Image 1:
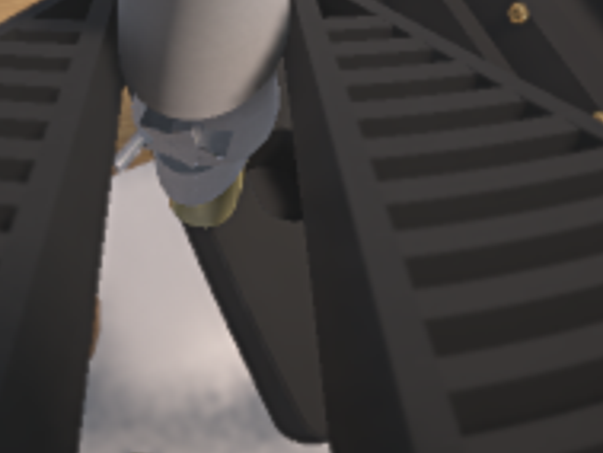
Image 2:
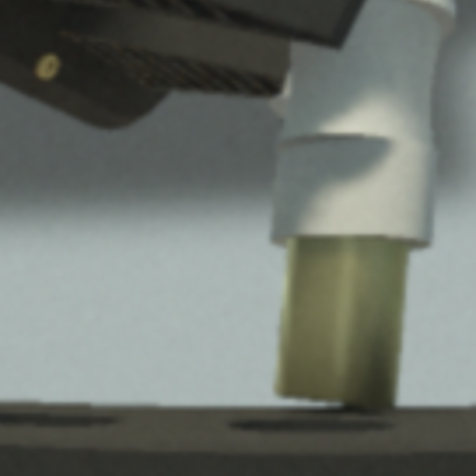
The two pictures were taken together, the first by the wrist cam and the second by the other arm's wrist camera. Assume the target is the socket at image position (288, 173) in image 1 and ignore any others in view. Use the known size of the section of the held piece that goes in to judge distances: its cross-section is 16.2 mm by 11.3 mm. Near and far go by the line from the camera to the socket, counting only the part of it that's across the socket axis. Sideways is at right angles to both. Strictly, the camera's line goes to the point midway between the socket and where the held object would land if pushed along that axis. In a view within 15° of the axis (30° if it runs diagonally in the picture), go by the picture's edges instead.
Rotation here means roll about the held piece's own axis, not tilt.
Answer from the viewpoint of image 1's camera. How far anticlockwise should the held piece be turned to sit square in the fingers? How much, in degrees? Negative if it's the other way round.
17

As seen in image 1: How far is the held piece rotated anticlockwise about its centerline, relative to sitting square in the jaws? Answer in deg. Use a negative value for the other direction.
-17

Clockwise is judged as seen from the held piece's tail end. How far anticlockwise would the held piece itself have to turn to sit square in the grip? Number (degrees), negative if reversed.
17

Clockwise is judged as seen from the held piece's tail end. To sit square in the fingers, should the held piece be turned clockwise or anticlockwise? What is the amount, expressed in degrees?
anticlockwise, 17°
